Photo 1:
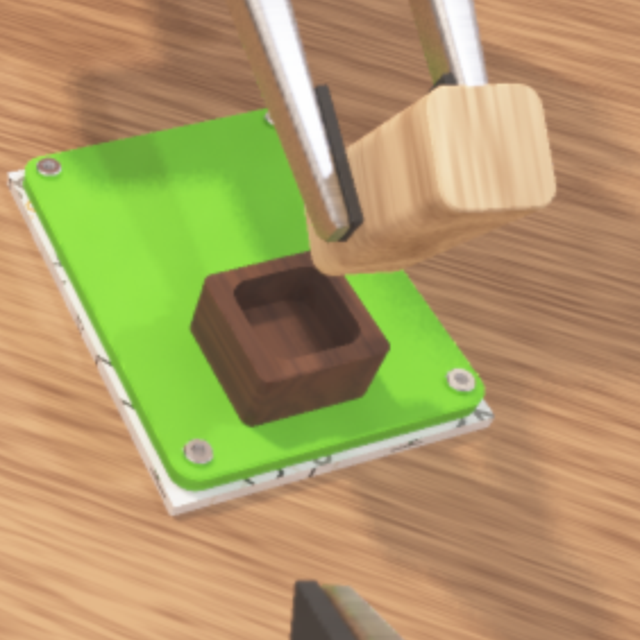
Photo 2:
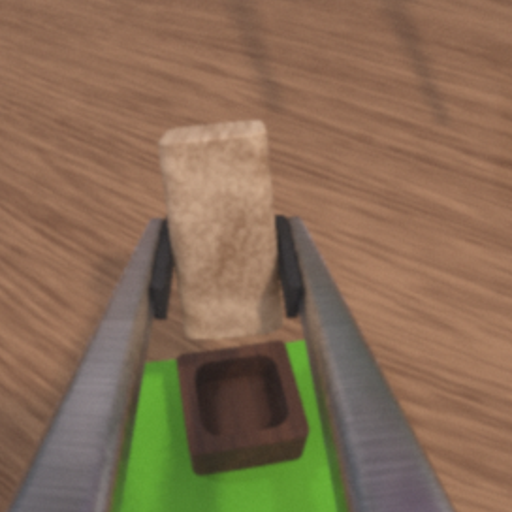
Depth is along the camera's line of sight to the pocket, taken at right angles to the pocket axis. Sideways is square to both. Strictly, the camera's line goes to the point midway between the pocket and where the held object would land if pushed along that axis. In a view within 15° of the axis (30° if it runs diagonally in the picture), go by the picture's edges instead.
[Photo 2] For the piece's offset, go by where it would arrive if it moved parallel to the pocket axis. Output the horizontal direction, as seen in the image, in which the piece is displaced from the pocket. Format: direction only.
left

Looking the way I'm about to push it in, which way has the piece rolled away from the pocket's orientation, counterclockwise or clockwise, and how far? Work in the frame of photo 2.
Clockwise, 9°.

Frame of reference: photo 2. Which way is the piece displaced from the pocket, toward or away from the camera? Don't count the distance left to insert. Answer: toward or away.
away

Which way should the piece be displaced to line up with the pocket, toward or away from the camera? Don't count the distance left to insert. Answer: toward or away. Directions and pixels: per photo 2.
toward

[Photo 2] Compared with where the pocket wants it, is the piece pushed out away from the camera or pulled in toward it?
Pushed out

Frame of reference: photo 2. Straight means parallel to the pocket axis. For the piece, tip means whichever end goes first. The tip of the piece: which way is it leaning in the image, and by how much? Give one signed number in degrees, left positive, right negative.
-6°

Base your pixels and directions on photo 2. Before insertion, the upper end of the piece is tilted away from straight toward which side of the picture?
Left

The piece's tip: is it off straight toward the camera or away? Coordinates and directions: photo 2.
Toward, by 27°.

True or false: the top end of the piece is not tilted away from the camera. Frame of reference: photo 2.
False
